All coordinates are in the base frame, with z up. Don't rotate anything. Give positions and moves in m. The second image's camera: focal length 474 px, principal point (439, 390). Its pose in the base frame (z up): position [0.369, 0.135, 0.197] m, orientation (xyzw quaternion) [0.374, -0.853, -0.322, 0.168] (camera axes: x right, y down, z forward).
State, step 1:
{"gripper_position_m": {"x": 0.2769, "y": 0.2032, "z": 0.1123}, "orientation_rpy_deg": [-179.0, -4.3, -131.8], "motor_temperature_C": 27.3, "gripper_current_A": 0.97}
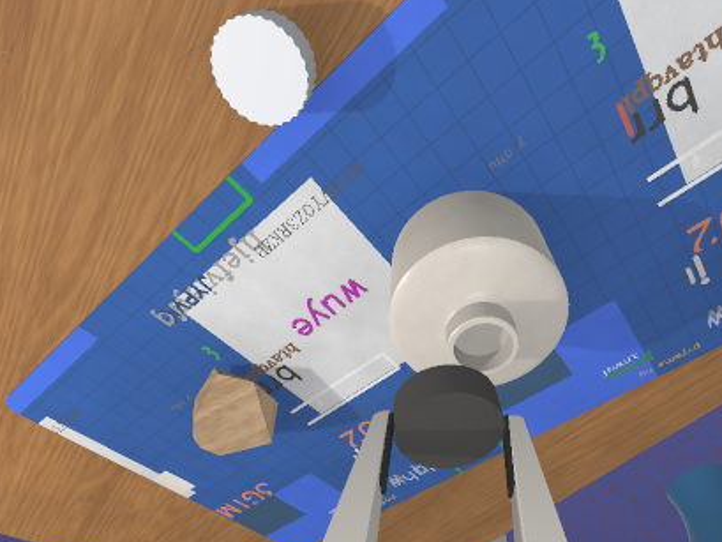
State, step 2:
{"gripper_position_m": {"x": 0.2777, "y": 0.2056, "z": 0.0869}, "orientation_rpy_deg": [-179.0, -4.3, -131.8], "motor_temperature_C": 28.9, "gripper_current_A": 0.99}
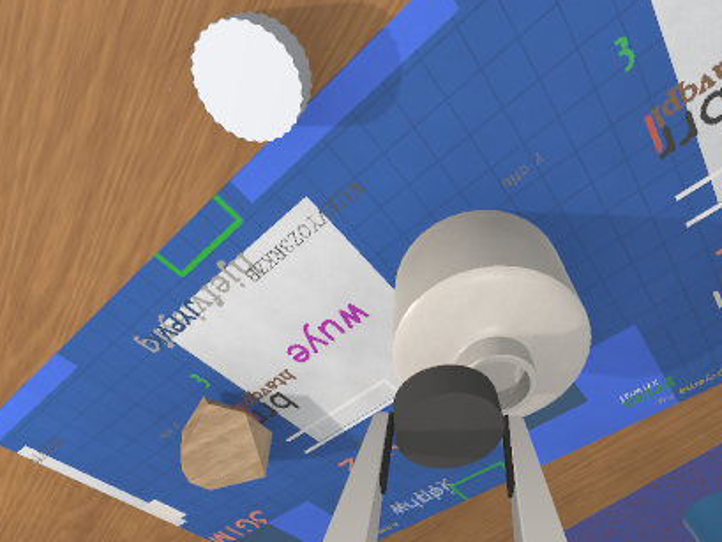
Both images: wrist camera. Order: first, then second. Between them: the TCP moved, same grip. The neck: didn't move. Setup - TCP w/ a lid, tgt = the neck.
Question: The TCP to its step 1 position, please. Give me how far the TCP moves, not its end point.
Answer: {"x": -0.0008, "y": -0.0024, "z": 0.0254}
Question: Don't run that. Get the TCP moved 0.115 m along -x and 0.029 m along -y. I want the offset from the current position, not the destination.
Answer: {"x": -0.1150, "y": -0.0290, "z": 0.0000}
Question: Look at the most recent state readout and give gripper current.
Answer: 0.99 A
